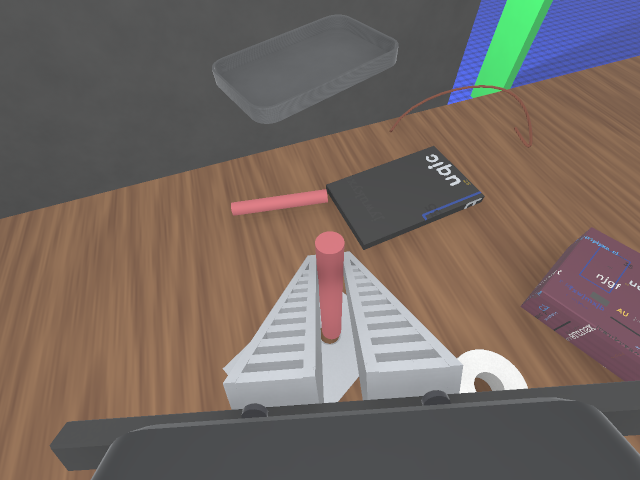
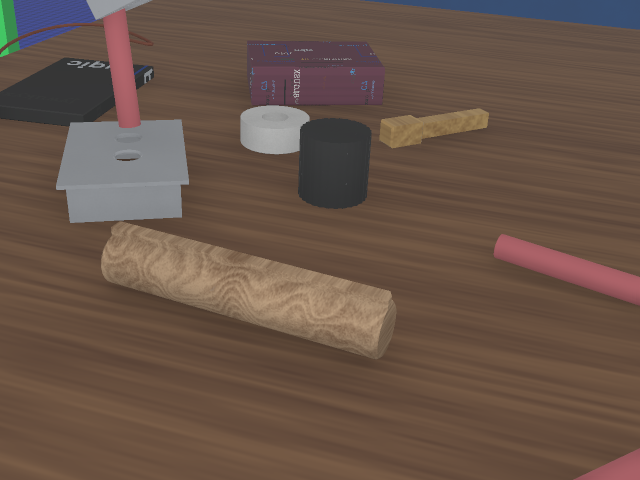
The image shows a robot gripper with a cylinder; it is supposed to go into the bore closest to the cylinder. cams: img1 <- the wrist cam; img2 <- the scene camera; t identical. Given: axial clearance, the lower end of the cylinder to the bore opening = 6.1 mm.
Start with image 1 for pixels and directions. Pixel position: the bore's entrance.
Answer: (329, 332)
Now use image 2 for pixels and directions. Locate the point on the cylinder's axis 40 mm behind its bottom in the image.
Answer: (117, 38)
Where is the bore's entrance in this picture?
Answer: (128, 137)
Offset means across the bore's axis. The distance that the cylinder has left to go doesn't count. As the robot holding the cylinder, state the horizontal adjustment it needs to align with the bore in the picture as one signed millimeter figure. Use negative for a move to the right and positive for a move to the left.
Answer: +1.1 mm
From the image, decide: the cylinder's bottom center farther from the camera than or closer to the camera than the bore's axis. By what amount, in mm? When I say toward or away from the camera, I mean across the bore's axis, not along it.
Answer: Farther, 0.5 mm
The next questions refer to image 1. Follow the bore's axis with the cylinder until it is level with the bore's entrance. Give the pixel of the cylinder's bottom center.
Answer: (331, 333)
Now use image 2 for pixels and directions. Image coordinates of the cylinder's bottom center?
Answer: (129, 125)
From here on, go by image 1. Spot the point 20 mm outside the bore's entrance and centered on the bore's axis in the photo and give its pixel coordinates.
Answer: (328, 320)
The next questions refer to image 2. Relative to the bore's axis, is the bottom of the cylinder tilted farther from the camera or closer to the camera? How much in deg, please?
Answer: Closer, 4 degrees
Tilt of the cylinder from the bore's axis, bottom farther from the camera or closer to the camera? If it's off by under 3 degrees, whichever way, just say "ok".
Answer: Closer
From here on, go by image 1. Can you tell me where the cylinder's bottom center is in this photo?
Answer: (331, 329)
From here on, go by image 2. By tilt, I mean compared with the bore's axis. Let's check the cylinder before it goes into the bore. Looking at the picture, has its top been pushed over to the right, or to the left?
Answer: Left
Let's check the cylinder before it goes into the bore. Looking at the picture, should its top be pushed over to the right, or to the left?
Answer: Right
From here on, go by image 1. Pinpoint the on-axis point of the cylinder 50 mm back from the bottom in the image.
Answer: (330, 279)
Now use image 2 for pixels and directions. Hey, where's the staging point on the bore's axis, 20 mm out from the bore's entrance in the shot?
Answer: (125, 97)
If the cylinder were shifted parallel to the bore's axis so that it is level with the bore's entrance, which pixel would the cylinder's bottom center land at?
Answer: (130, 137)
